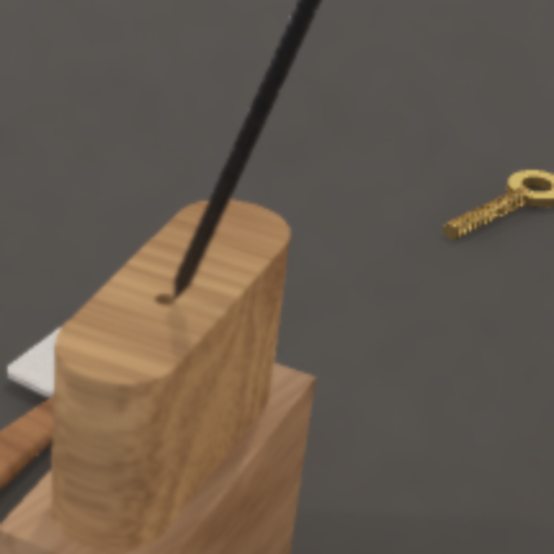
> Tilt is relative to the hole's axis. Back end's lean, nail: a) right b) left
a
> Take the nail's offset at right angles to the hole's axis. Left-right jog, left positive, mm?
1 mm
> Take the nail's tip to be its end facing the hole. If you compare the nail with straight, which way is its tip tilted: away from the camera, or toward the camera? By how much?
Away from the camera, 10.6 degrees
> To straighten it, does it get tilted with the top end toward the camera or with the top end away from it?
Top away
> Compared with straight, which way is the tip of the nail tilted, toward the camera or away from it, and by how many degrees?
Away from the camera, 10.6°
